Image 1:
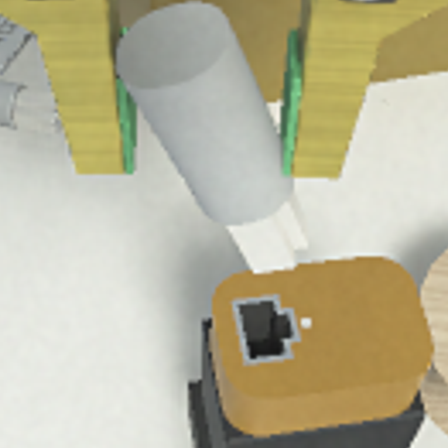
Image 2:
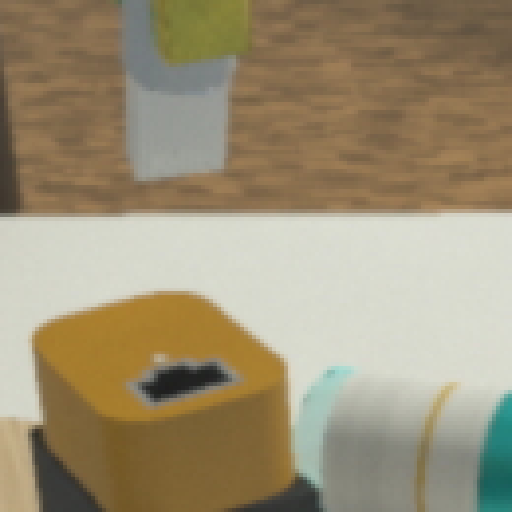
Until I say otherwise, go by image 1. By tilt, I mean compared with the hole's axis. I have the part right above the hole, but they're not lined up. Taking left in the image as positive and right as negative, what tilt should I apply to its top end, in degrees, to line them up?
-18.5°
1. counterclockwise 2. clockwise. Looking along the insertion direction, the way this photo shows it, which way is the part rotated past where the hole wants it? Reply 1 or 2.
2
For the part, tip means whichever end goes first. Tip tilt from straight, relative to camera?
5.5° away from the camera.
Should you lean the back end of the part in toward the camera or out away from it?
away
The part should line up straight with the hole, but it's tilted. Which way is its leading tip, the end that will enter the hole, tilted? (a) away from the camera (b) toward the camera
a
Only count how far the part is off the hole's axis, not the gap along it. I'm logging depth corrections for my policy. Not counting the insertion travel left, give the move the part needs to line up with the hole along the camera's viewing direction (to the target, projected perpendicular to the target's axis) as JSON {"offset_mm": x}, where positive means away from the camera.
{"offset_mm": 2}
